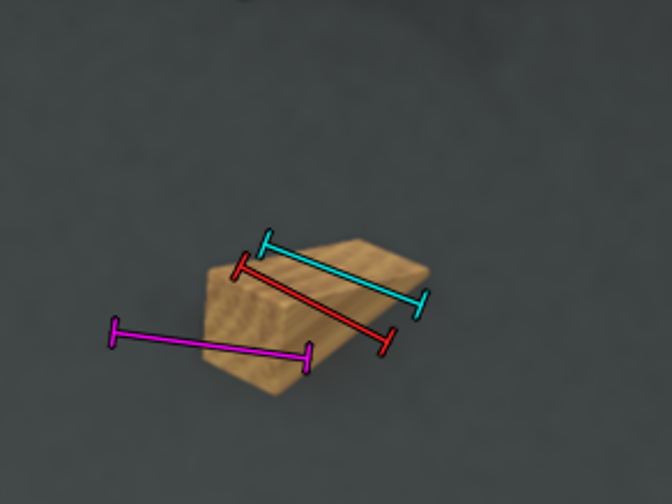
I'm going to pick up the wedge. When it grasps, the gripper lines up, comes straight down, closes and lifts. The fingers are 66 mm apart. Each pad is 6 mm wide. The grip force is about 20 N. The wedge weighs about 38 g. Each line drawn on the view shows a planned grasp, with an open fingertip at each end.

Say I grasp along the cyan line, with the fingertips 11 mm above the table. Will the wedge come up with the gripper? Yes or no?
Yes
